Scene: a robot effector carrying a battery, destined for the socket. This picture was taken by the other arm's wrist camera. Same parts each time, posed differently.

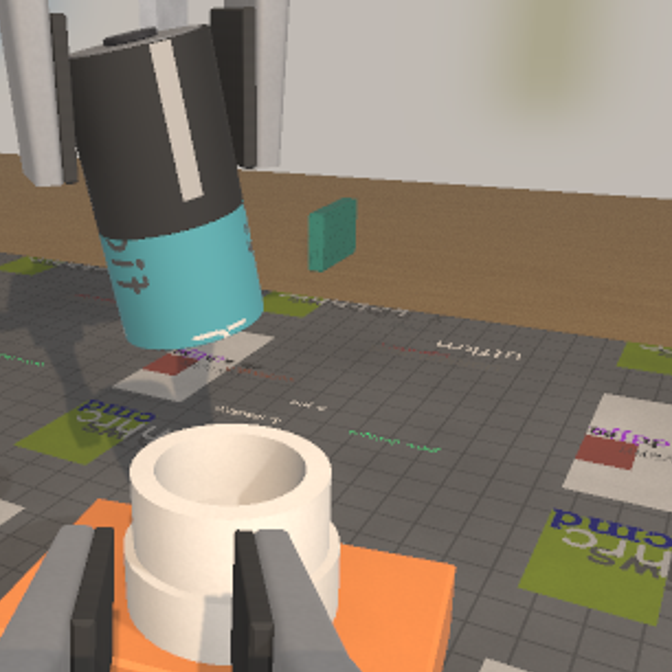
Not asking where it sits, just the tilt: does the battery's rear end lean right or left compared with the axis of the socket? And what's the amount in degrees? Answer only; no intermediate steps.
Left, 10°
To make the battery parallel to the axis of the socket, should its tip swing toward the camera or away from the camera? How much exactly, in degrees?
Toward, 2°
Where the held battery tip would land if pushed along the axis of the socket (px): x=198, y=447

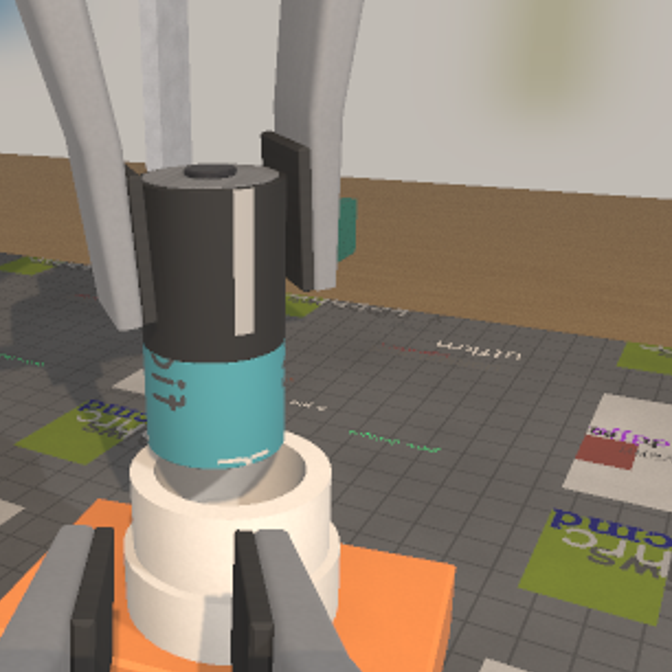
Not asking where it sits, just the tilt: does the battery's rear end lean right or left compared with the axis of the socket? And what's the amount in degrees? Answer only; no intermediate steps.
0°
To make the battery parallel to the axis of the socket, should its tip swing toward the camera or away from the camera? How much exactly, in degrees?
0°
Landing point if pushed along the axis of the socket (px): x=216, y=452

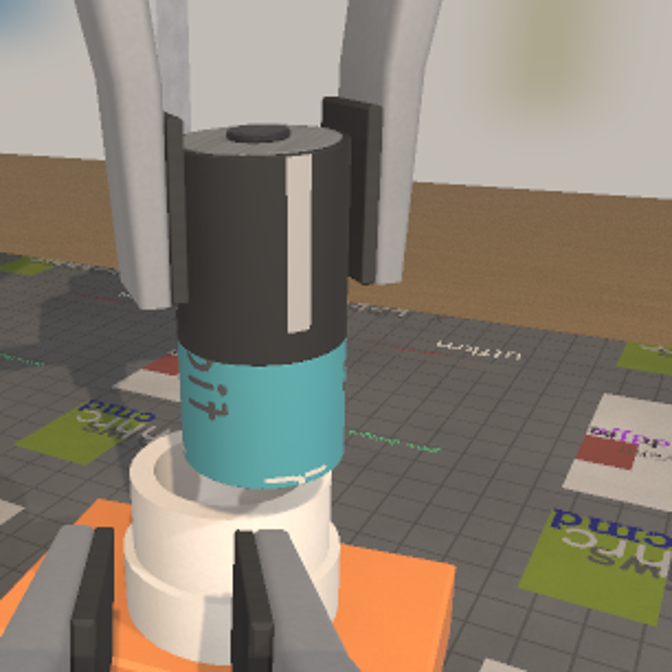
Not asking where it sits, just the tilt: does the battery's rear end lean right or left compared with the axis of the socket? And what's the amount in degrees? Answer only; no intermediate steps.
Left, 1°
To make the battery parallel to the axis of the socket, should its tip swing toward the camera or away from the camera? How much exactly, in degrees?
Toward, 2°
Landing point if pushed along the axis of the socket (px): x=263, y=513

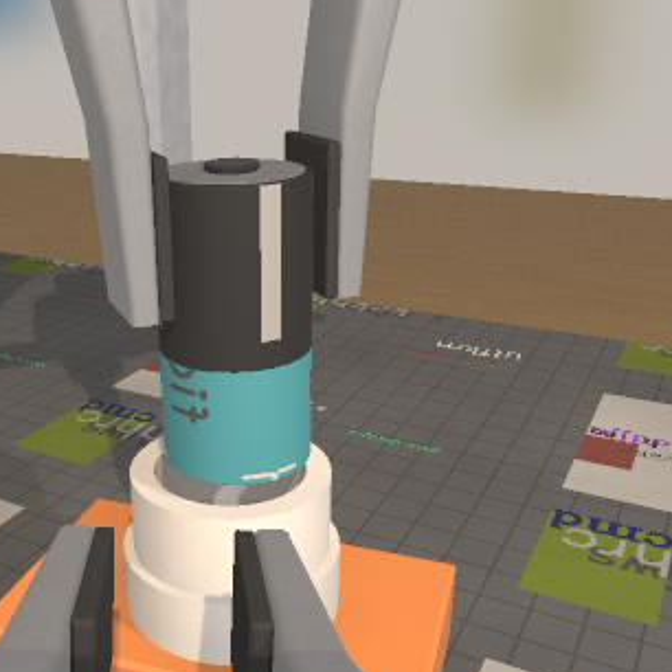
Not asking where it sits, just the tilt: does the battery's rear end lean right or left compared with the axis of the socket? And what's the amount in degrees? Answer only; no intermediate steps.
0°
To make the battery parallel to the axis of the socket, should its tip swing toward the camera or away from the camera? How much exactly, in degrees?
0°
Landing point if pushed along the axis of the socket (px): x=237, y=477

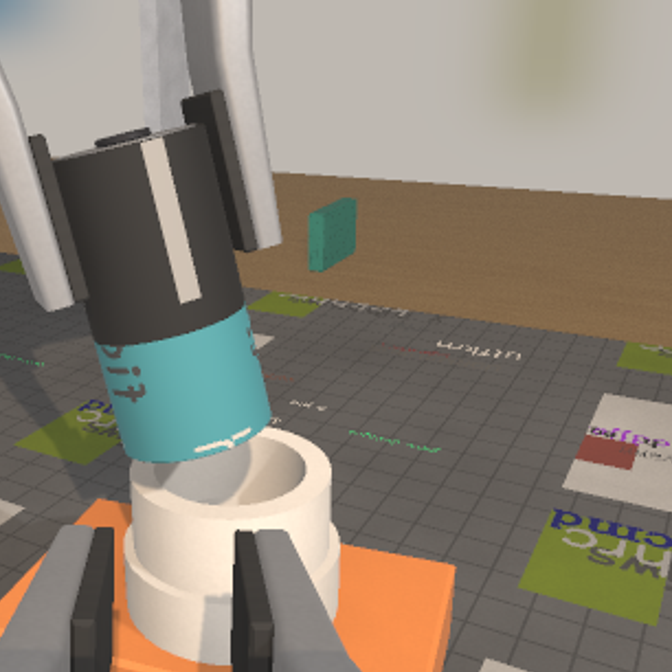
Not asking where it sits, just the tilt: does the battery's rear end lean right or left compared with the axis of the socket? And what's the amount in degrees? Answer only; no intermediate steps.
Left, 12°
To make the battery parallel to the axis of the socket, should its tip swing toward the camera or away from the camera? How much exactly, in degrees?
Away, 5°
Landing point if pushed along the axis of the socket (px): x=199, y=490

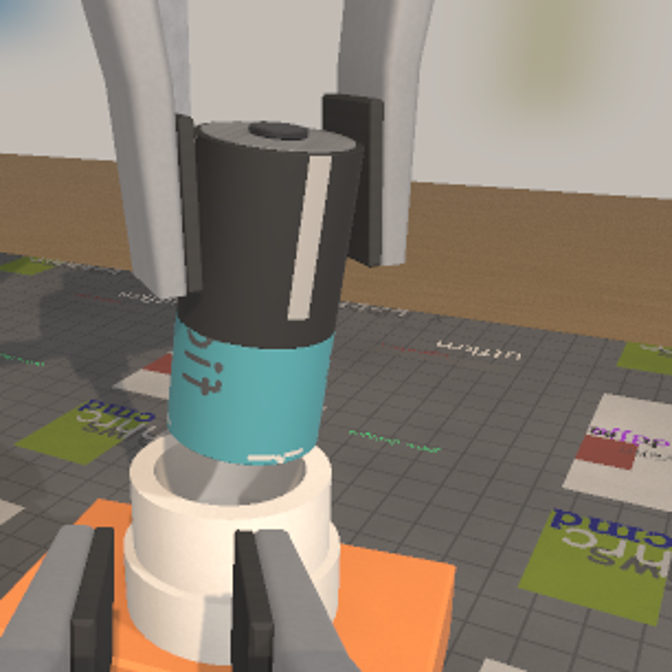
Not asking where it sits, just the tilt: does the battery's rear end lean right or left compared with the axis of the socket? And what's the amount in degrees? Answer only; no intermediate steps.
Right, 7°
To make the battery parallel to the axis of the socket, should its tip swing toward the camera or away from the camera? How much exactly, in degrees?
Toward, 2°
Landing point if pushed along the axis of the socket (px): x=242, y=488
